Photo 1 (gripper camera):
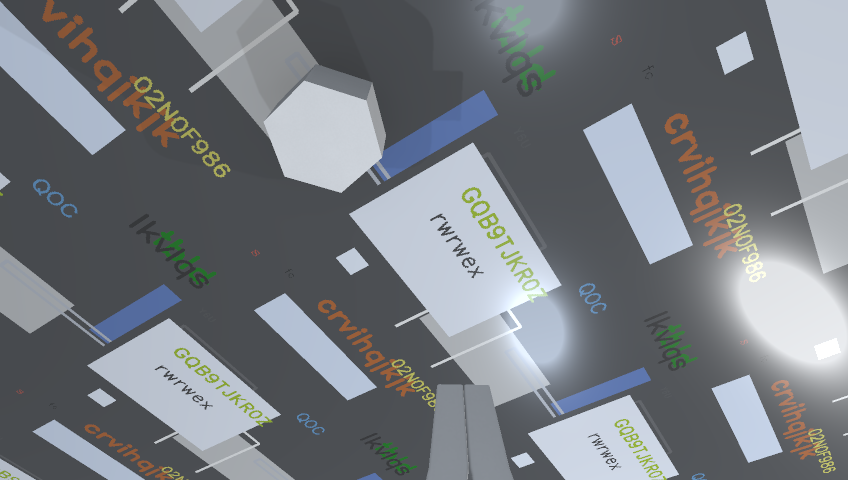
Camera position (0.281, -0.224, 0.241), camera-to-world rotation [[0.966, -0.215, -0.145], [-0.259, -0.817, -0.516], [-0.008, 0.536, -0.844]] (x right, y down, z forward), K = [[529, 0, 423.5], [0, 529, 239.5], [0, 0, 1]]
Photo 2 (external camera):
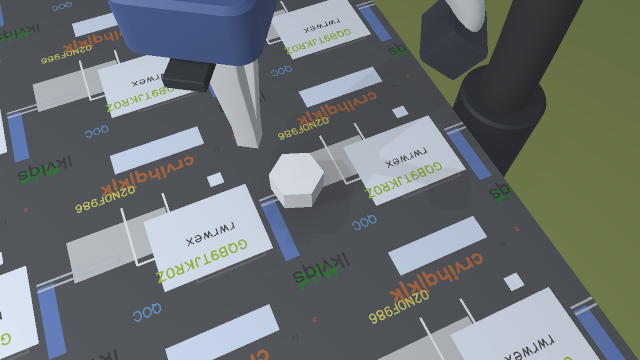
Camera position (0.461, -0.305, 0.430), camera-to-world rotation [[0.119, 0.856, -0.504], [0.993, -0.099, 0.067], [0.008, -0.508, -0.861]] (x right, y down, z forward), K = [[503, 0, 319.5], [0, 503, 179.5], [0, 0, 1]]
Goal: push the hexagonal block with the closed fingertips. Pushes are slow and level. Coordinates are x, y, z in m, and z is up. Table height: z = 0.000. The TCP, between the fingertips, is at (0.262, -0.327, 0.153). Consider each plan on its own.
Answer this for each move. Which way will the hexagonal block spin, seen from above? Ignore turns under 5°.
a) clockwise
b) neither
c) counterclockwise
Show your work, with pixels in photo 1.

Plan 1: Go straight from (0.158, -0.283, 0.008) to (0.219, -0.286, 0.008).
Center of mass: (328, 129)
Path: (205, 130) to (331, 104)
Looking along the push, its line passes 0.009 m left of the center of mass.
Pushing on the left turns it clockwise.
Answer: a

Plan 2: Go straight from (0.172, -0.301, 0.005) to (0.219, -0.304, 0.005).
Center of mass: (328, 129)
Path: (251, 156) to (343, 138)
Looking along the push, its line passes 0.008 m right of the center of mass.
Pushing on the right turns it counterclockwise.
Answer: c

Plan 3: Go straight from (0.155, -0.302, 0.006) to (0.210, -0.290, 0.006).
Center of mass: (328, 129)
Path: (219, 168) to (315, 116)
Looking along the push, its line passes 0.006 m left of the center of mass.
Pushing on the left turns it clockwise.
Answer: a

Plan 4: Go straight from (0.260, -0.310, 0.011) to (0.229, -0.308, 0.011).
Center of mass: (328, 129)
Path: (432, 134) to (366, 147)
Looking along the push, its line passes 0.013 m left of the center of mass.
Pushing on the left turns it clockwise.
Answer: a

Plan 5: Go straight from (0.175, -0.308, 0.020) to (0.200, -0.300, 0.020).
Center of mass: (328, 129)
Path: (253, 182) to (298, 153)
The line of the push goes through the center of mass.
That leaves almost no lever to turn it.
Answer: b
